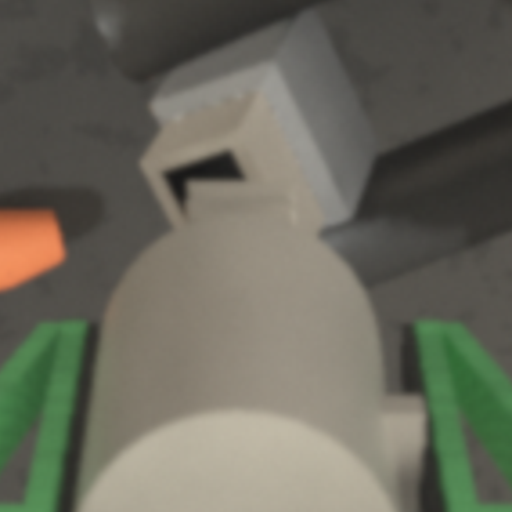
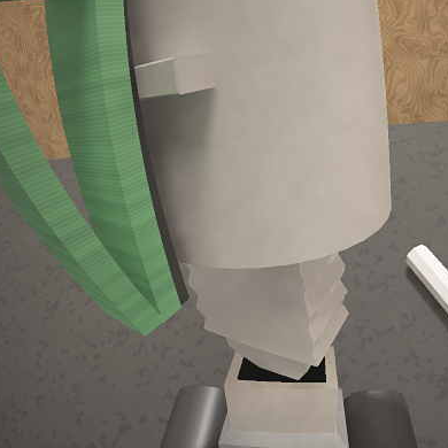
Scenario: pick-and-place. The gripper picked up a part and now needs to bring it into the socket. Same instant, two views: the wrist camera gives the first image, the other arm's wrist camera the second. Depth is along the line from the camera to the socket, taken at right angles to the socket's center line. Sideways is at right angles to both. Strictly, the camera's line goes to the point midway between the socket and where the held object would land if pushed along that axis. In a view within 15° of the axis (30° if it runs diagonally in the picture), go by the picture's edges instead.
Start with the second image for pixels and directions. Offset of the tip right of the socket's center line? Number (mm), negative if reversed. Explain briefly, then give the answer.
Tip at (284, 364), socket at (283, 365)
Gap along the axis ≈ 2.1 mm
Pushed straight in, it lands at (285, 378)
Its miss has a component of 1.8 px right
Scale that way ≈ 8.57 px/mm
Offset = 1.8 / 8.57 = 0.2 mm
=> +0.2
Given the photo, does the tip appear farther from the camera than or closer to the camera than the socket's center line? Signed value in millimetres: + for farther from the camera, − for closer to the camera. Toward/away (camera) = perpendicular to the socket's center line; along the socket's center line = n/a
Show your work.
The second image: tip at (284, 364), socket at (283, 365)
The first image: tip at (241, 213), socket at (222, 213)
Let g be the gap along the axis, d the offset away from the second image's camera, and s the offset to the right in the second image
s ≈ 0.2 mm
In the second image it looks 0.2 mm out along the axis: 0.8 g + 0.59 d = 0.2
In the first image it looks 1.3 mm across the axis (right is positive): -0.56 d - 0.83 s = 1.3
Solving: g = 2.2 mm, d = -2.6 mm
=> -2.6
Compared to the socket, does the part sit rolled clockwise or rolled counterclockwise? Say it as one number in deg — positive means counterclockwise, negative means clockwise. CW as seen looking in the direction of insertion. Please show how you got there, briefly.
Across its tip, its midline runs from (266, 358) to (304, 370)
Matched to the socket, that would run from (263, 365) to (306, 363)
So it's rolled about 26° clockwise
=> -26
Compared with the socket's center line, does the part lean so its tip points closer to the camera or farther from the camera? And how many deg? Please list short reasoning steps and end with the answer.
If it were straight, the part would be seen about 54° from end-on
It's seen about 42° from end-on
Its back end leans 54 - 42 = 12° closer to the camera, so its tip points farther from the camera
=> Farther, 12°
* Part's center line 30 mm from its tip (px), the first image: (238, 467)
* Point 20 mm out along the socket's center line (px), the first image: (146, 358)
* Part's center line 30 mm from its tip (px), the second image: (231, 82)
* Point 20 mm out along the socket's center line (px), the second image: (278, 204)
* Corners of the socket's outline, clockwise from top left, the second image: (245, 349), (324, 351), (326, 382), (236, 379)
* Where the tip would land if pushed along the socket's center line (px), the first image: (248, 200)
